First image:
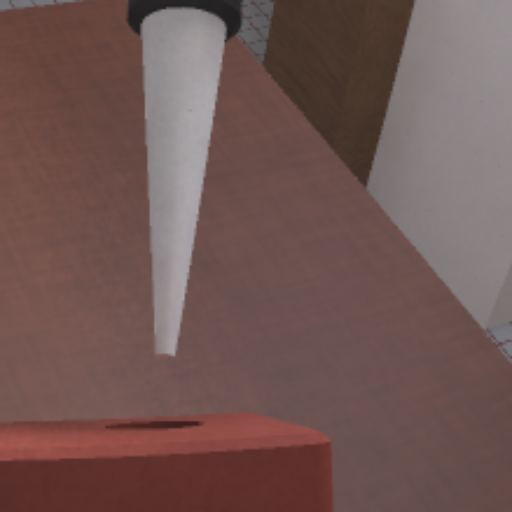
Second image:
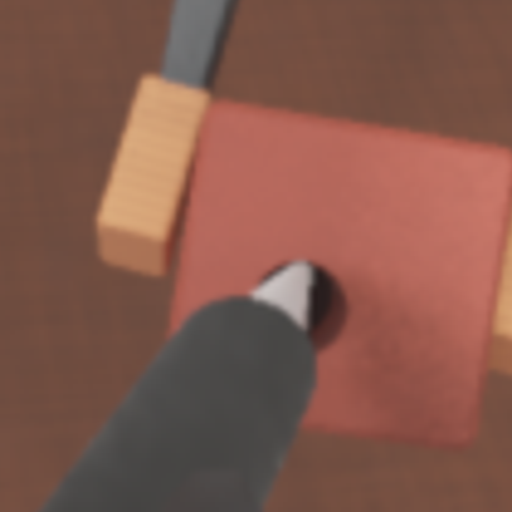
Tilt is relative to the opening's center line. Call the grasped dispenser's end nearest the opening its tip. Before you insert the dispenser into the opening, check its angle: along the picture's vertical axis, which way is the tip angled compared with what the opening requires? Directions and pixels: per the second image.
Up

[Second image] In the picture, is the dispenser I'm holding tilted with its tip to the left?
No

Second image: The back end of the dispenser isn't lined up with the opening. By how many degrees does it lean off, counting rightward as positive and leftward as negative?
-9.1°

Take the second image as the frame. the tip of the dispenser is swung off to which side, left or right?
right

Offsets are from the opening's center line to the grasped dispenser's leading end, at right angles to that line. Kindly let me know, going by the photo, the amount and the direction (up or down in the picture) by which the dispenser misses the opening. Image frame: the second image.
Up, 4.6 mm
